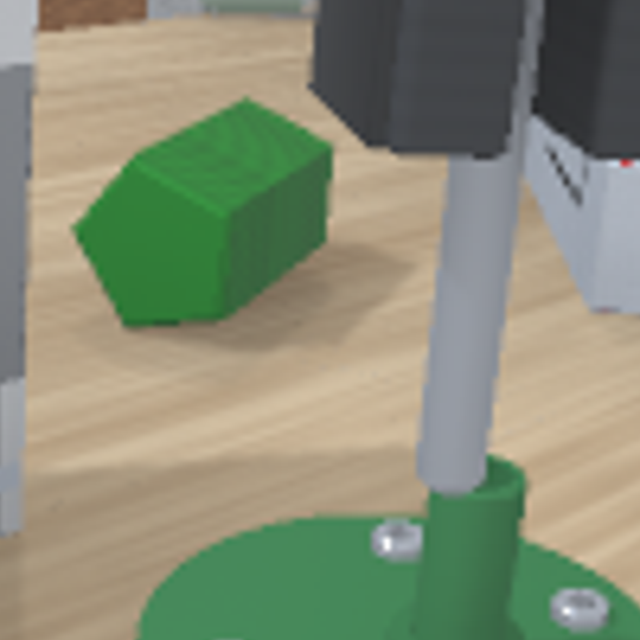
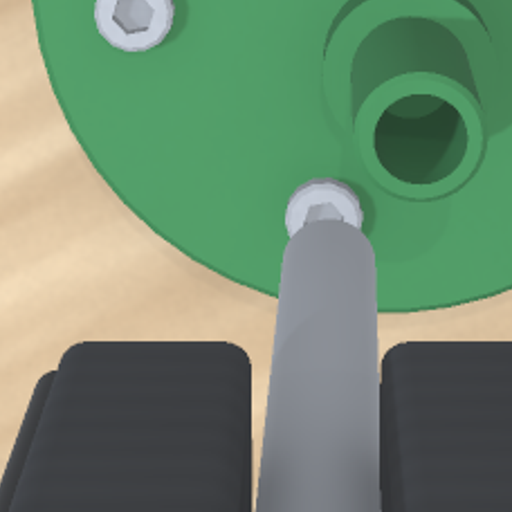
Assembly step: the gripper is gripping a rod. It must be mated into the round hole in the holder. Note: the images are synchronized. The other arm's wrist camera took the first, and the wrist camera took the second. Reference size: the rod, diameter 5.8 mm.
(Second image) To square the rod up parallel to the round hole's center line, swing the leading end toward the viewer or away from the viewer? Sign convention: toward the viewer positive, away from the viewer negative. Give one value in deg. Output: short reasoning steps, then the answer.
If it were straight, the rod would be seen about 20° from end-on
It's seen about 20° from end-on
Its back end leans 20 - 20 = 0°
So: 0

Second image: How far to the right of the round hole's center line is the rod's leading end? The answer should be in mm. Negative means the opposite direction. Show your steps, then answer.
Leading end at [329, 257], round hole at [420, 139]
Gap along the axis ≈ 2.8 mm
Pushed straight in, it lands at [329, 242]
Its miss has a component of 98.2 px to the left
Scale that way ≈ 15.72 px/mm
Offset = 98.2 / 15.72 = 6.2 mm
So: -6.2

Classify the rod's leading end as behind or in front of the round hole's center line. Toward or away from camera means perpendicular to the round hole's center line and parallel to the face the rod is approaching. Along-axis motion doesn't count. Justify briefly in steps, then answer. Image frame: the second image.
The second image: leading end at [329, 257], round hole at [420, 139]
The first image: leading end at [448, 485], round hole at [480, 472]
Let g be the gap along the axis, d the offset away from the second image's camera, and s the offset to the right in the second image
s ≈ -6.2 mm
In the second image it looks 6.4 mm out along the axis: 0.28 g + 0.96 d + 0.09 s = 6.4
In the first image it looks -1.4 mm out along the axis: 0.89 g - 0.4 d + 0.21 s = -1.4
Solving: g = 2.8 mm, d = 6.4 mm
So: behind

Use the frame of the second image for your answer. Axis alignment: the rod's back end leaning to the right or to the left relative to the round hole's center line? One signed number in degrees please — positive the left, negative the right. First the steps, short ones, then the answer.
Leading end at [329, 257]
30 mm back along its center line: [320, 474]
If it were straight, that would be at [327, 474]
The difference has a component of 6.5 px to the left
At about 21.31 px/mm, that's 6.5 / 21.31 = 0.3 mm
Its back end leans asin(0.3 / 30) = 1° that way, so its leading end points to the right
So: +1
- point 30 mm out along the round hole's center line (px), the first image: [525, 141]
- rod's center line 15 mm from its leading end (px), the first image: [468, 316]
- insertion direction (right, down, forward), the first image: [-0.10, 0.93, 0.34]
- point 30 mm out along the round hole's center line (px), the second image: [448, 314]
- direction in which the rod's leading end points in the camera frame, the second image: [0.00, -0.20, 0.98]
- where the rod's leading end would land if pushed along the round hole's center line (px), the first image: [444, 515]
